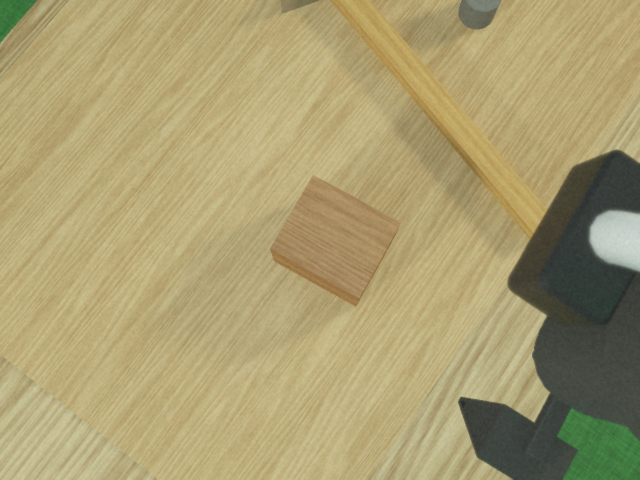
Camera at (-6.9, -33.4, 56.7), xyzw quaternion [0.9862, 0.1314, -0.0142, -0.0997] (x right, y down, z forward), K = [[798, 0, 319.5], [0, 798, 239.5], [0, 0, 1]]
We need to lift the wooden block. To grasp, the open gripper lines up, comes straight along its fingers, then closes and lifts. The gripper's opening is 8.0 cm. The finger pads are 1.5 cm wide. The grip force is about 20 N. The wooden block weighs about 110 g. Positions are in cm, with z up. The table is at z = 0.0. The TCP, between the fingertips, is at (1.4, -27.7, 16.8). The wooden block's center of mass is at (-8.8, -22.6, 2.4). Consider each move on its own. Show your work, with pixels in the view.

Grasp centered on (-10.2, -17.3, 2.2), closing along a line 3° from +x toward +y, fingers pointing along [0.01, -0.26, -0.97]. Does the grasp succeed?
Open fingertips: (280, 156) and (390, 178)
Their height above the table: 2.2 cm
Way in: clear.
Between the pads: nothing. They close 0.9 cm to the side of it.
Answer: No

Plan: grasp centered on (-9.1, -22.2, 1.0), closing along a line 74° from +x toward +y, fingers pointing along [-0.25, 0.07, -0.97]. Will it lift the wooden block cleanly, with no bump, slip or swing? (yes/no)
Open fingertips: (302, 287) and (359, 192)
Their height above the table: 1.0 cm
Way in: clear.
The fingers overlap it by 4.1 cm from their tips.
Width at the pads: 5.8 cm
Once gripped, the pads press on it head-on.
Weight: about 110 g
Center of mass: (335, 242)
The pads can hold that.
Answer: yes

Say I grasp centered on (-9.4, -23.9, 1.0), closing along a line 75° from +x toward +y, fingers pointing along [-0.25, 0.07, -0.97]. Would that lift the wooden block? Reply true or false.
Open fingertips: (292, 309) and (349, 213)
Their height above the table: 1.0 cm
Way in: a finger hits the wooden block at (374, 213).
Answer: false
